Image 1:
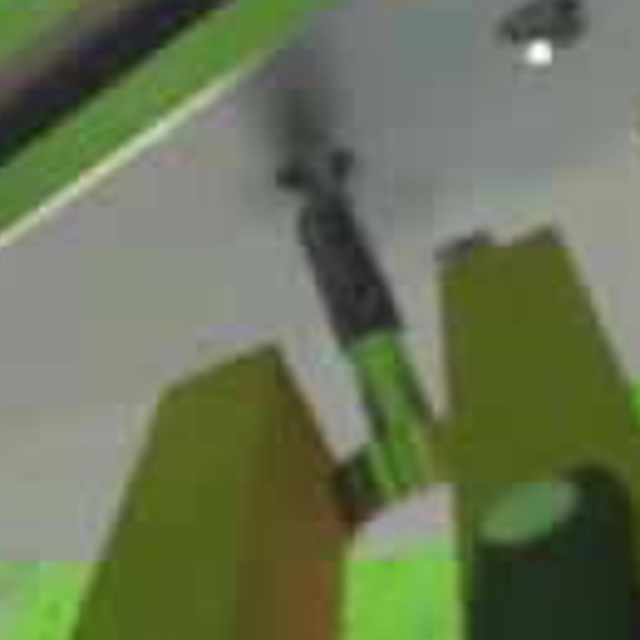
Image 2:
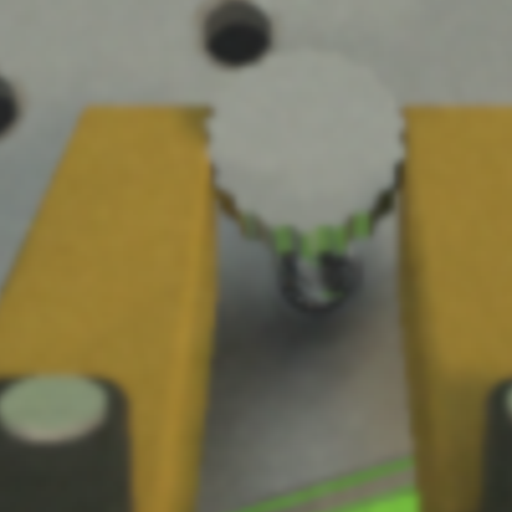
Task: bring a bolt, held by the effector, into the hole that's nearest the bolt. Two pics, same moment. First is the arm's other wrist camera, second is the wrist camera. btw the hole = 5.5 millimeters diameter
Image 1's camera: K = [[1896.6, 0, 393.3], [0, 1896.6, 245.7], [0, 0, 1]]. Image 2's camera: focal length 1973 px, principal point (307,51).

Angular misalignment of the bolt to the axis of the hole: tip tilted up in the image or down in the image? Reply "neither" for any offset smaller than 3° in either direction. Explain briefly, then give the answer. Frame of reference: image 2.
Tip at (316,272)
20 mm back along its center line: (307,163)
If it were straight, that would be at (317,187)
The difference has a component of 24.5 px up in the image
At about 15.55 px/mm, that's 24.5 / 15.55 = 1.6 mm
Its rear end leans asin(1.6 / 20) = 5° that way, so its tip points down in the image
Final answer: down

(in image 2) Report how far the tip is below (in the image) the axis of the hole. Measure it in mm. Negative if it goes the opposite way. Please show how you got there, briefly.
Tip at (316,272), hole at (316,274)
Gap along the axis ≈ 2.8 mm
Pushed straight in, it lands at (316,282)
Its miss has a component of 8.6 px down in the image
Scale that way ≈ 13.51 px/mm
Offset = 8.6 / 13.51 = 0.6 mm
Final answer: 0.6

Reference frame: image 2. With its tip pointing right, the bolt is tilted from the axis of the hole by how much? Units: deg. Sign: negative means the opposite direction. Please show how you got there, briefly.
Tip at (316,272)
20 mm back along its center line: (307,163)
If it were straight, that would be at (317,187)
The difference has a component of 10.3 px left
At about 16.3 px/mm, that's 10.3 / 16.3 = 0.6 mm
Its rear end leans asin(0.6 / 20) = 2° that way, so its tip points right
Final answer: 2
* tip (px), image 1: (324,207)
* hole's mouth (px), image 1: (317,178)
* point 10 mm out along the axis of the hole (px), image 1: (354,296)
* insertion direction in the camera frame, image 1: [-0.27, -0.82, 0.50]
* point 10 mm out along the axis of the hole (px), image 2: (316,235)
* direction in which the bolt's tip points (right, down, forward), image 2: [0.03, 0.44, 0.90]
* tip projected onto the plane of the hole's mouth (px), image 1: (314,174)

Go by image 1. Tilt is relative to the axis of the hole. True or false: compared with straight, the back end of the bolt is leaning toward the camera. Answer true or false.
false

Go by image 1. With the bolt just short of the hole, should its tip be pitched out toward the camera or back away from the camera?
Back away from the camera
